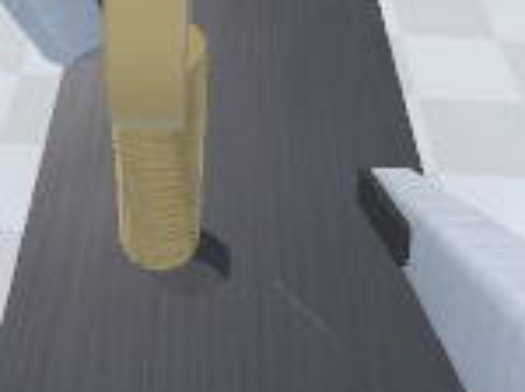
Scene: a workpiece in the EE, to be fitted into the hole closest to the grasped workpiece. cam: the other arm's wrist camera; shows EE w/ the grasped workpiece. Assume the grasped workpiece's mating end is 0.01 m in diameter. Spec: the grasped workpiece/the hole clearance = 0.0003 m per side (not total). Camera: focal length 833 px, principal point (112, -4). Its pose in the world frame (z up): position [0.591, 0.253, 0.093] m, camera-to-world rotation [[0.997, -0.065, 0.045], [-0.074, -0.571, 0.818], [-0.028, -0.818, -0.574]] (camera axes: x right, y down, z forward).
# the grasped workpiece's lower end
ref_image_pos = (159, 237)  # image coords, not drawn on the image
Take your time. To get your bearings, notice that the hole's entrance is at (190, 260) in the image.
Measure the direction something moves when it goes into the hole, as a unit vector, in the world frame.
[0.00, 0.00, -1.00]
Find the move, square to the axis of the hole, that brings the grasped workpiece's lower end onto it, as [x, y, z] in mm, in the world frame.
[4.1, 0.4, 0.0]
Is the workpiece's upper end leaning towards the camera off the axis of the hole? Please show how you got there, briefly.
Leading end at (159, 237)
30 mm back along its center line: (158, 61)
If it were straight, that would be at (160, 48)
The difference has a component of 11.9 px towards the camera
At about 6.17 px/mm, that's 11.9 / 6.17 = 1.9 mm
Its upper end leans asin(1.9 / 30) = 4° that way, so its leading end points away from the camera
So: Yes
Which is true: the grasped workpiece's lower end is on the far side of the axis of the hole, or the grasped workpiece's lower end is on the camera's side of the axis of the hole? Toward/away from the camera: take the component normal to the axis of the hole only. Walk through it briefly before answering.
Leading end at (159, 237), hole at (190, 260)
Gap along the axis ≈ 5.4 mm
Pushed straight in, it lands at (159, 265)
Its miss has a component of 6.4 px towards the camera
Scale that way ≈ 6.52 px/mm
Offset = 6.4 / 6.52 = 1.0 mm
So: Camera's side
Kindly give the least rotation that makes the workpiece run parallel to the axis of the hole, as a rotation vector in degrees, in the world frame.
[-4, 1, 0]
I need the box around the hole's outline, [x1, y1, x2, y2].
[149, 227, 231, 296]
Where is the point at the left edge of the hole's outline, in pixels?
(149, 258)
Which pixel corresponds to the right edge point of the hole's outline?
(231, 262)
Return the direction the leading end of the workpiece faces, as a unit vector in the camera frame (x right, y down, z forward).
[0.04, 0.78, 0.62]
